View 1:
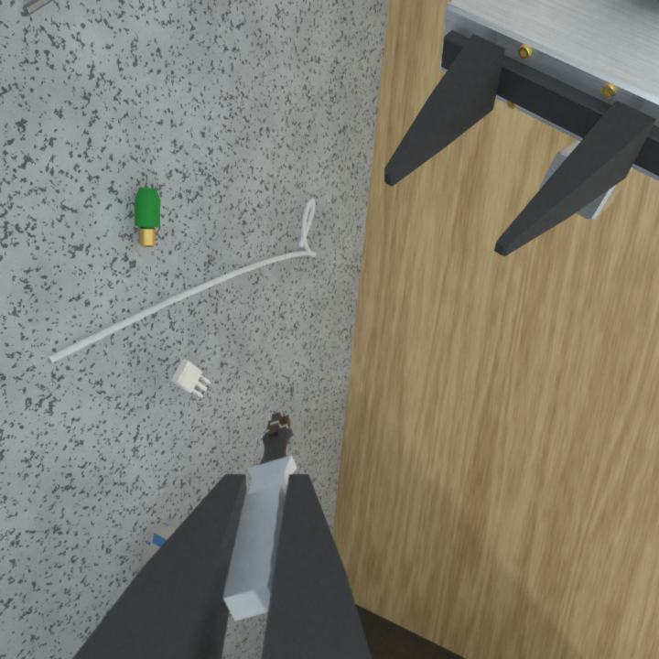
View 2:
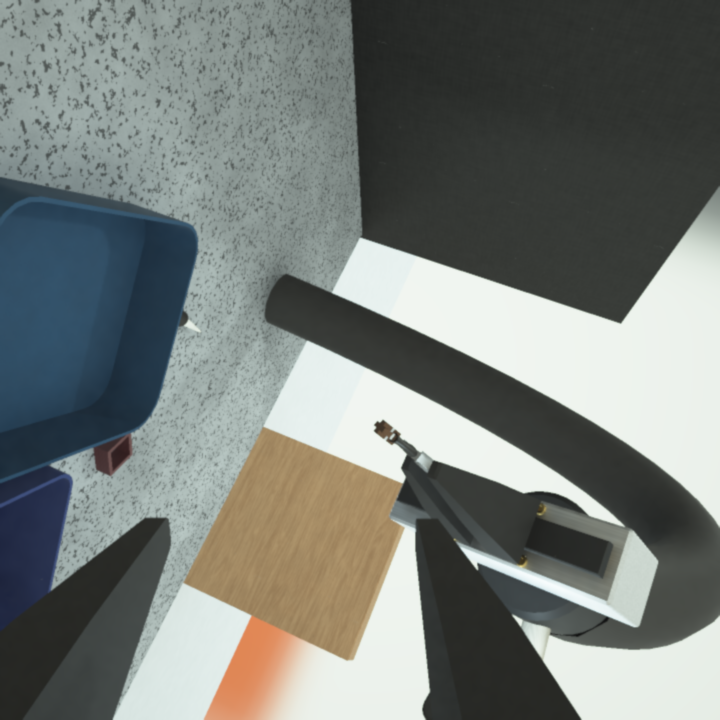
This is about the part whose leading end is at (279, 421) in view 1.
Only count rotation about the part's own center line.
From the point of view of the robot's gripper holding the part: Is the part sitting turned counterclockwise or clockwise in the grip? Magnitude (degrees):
19 degrees counterclockwise
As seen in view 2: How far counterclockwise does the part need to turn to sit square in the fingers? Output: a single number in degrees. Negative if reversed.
19
